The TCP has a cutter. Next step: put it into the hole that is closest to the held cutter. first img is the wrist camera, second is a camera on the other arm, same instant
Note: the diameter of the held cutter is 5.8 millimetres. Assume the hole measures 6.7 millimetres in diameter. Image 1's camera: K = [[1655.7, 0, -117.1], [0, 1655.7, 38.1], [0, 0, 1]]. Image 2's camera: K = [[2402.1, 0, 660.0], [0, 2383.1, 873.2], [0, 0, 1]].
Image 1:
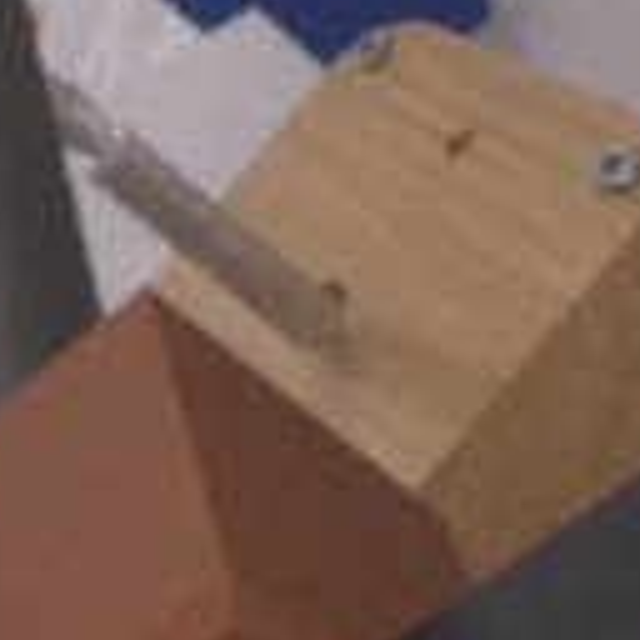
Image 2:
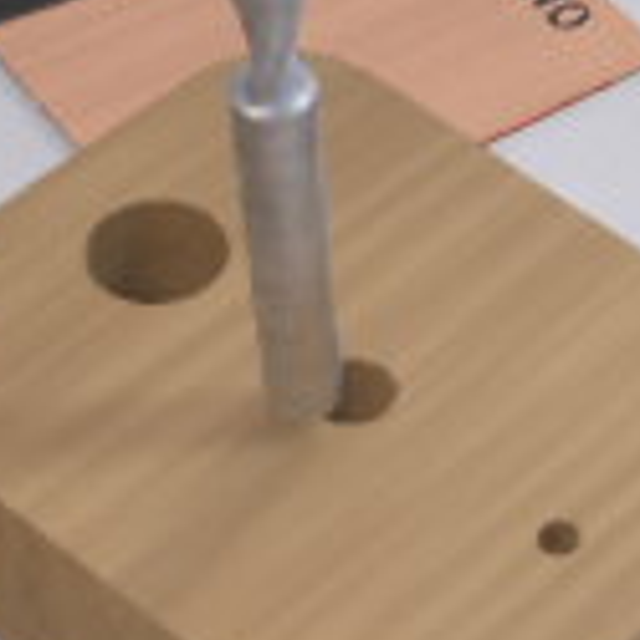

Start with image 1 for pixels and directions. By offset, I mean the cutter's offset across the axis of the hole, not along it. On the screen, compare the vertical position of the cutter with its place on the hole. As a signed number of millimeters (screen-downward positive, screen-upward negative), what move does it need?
-1.1 mm
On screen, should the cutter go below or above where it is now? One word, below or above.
above
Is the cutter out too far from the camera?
No
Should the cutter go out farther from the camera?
Yes
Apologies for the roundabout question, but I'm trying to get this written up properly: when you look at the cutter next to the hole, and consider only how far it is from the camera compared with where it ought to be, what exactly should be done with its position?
Move it farther from the camera
